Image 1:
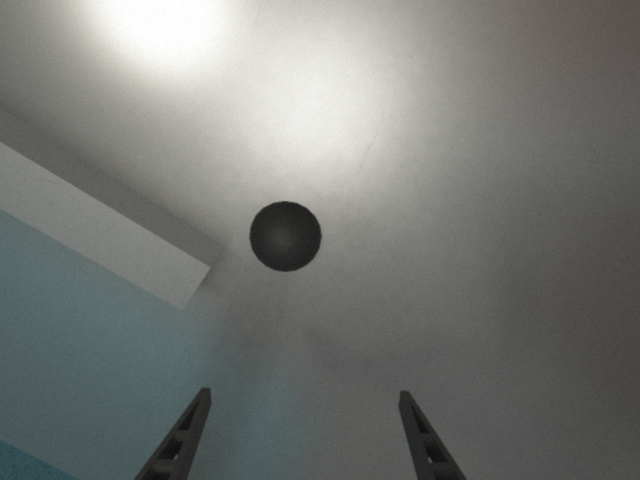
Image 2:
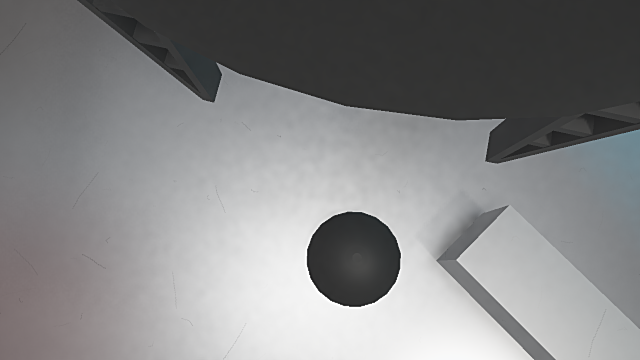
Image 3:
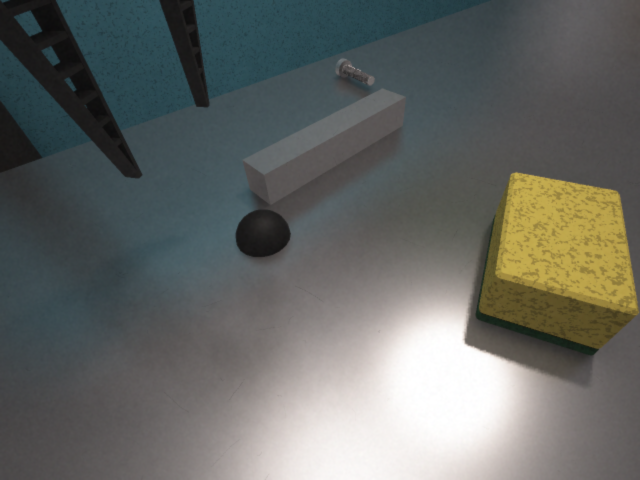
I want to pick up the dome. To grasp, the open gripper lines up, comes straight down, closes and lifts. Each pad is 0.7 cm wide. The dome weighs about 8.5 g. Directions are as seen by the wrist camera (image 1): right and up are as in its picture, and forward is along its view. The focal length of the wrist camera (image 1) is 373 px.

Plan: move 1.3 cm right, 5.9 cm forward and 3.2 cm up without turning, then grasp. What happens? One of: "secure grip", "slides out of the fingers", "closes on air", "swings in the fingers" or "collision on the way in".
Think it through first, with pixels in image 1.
Open fingertips: (271, 284) and (400, 287)
Their height above the table: 1.6 cm
Way in: clear.
Between the pads: nothing. They close 0.7 cm to the side of it.
Answer: closes on air

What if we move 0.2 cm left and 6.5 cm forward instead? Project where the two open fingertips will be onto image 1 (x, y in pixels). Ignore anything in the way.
(244, 343) and (370, 346)

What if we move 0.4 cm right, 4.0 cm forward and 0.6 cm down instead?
(245, 372) and (389, 375)
